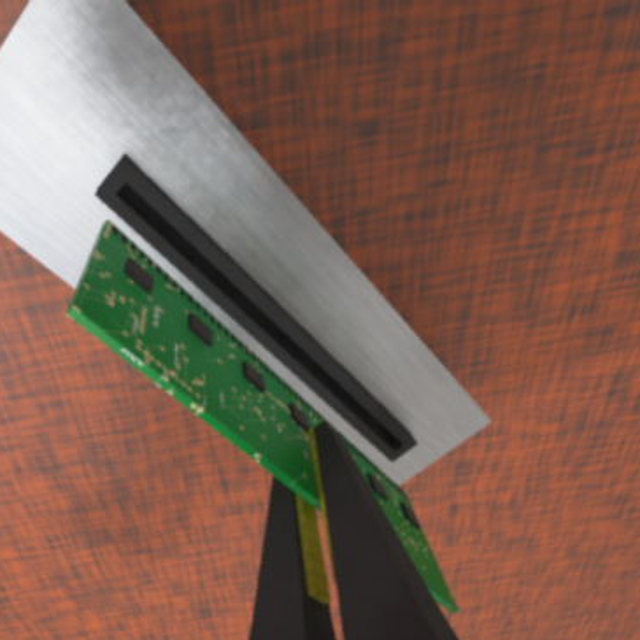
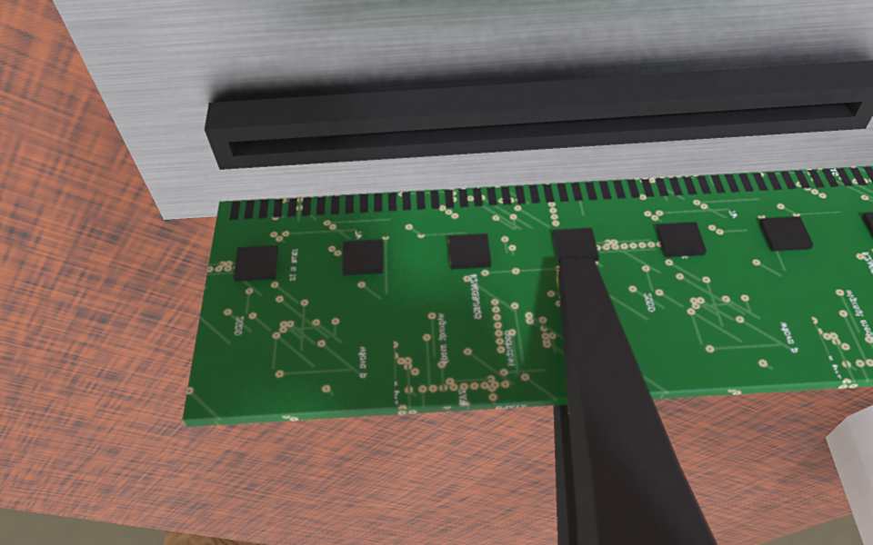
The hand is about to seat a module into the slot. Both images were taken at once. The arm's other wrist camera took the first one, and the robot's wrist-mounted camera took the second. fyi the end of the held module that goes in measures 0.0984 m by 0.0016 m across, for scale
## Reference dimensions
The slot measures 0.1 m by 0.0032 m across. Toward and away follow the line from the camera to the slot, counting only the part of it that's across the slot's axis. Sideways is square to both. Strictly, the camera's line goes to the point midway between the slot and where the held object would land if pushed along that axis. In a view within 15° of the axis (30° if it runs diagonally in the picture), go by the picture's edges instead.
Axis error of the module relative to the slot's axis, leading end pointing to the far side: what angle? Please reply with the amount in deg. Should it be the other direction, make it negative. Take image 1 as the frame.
-1
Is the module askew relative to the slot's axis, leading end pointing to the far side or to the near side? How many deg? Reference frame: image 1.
Near side, 1 deg
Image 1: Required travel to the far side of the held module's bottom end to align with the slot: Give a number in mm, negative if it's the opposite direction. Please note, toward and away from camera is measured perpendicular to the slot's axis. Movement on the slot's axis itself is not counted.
-0.9
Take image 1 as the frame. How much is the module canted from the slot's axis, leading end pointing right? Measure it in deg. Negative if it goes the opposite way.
4
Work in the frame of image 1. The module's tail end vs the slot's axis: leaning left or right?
Left
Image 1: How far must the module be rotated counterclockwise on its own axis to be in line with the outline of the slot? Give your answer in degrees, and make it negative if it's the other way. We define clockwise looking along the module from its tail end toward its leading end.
1
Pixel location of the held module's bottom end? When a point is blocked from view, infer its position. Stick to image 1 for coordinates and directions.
(283, 384)
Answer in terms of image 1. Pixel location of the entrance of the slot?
(285, 342)
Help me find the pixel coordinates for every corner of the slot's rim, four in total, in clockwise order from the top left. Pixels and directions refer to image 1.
(130, 185), (401, 442), (392, 449), (119, 198)
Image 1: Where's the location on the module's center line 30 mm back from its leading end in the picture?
(307, 480)
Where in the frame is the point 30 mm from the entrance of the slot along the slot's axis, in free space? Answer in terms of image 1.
(315, 411)
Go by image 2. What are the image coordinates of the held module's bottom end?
(565, 185)
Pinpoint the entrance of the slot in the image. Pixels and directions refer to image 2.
(544, 129)
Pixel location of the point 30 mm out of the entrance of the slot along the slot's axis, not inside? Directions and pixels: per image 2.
(572, 284)
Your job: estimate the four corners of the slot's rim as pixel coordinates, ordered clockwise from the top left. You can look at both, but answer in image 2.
(234, 141), (855, 102), (847, 117), (239, 155)
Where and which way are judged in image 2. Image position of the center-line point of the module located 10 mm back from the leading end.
(576, 237)
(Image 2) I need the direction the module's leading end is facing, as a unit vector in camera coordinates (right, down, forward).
[-0.05, -0.77, 0.63]
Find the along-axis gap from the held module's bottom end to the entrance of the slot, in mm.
15.6 mm
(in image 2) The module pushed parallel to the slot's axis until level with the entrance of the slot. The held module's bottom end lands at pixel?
(550, 110)
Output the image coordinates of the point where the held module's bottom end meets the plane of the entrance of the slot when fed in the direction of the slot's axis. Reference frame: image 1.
(271, 351)
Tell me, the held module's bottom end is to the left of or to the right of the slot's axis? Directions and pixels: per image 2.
Right
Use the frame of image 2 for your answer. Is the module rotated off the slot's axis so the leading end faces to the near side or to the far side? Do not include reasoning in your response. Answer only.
Far side
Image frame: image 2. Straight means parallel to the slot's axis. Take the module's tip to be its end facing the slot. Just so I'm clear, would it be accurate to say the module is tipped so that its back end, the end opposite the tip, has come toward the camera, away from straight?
Yes
